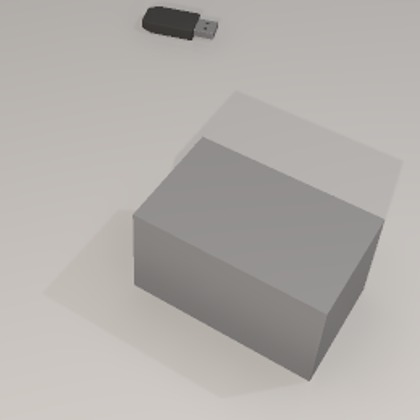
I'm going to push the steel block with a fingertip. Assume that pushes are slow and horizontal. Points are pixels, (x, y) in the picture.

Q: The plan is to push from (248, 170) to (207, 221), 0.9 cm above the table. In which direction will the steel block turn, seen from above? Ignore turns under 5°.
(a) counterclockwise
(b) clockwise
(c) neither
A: a
